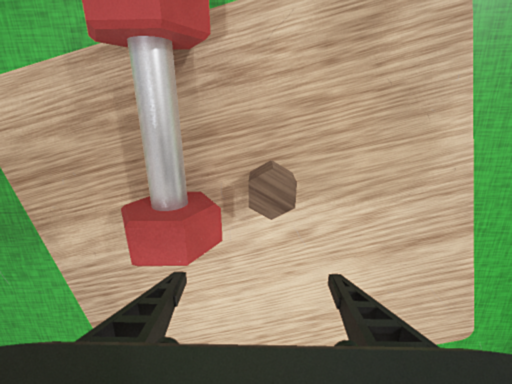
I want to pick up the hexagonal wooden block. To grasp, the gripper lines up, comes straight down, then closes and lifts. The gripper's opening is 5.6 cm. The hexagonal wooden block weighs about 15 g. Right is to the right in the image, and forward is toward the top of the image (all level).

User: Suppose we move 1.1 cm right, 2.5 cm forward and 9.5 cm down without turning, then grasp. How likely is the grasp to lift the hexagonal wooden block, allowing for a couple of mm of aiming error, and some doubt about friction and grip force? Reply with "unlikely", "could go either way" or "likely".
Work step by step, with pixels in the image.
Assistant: Open fingertips: (234, 163) and (313, 164)
Their height above the table: 1.7 cm
Way in: clear.
The fingers overlap it by 1.0 cm from their tips.
They meet a corner or a slope.
That's too steep for friction to hold.
Answer: unlikely
